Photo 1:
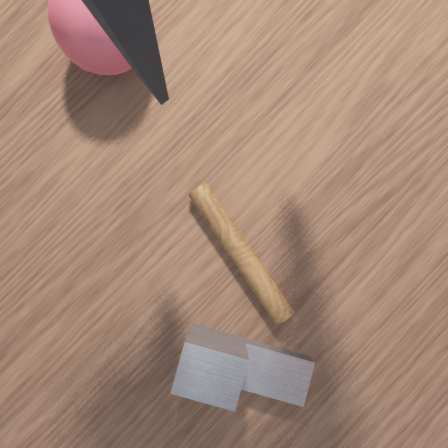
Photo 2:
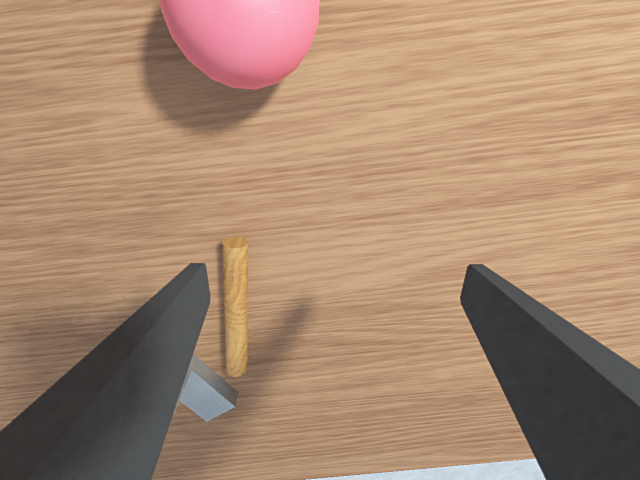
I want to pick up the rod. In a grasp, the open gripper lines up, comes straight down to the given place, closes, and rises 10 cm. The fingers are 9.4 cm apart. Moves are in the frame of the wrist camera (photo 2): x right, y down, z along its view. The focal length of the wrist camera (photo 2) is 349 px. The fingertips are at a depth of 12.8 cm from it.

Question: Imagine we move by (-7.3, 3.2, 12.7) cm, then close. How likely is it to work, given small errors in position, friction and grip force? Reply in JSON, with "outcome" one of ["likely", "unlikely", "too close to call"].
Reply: {"outcome": "likely"}
